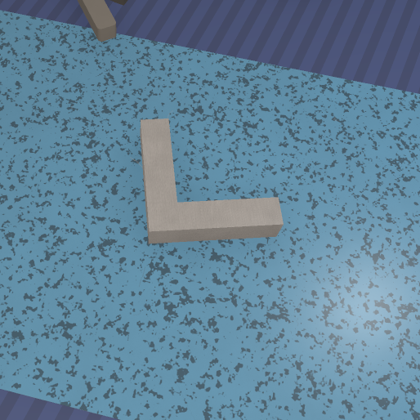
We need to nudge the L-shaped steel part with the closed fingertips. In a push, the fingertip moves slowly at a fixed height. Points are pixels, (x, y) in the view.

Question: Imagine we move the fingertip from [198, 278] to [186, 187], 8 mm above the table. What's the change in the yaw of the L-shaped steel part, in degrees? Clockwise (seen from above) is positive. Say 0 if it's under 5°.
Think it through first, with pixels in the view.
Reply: In the view, it goes mostly up.
The center of mass is at [188, 196].
The push's line passes through the center of mass.
Pushing up, through the center of mass, slides it with almost no turn.
Answer: 0
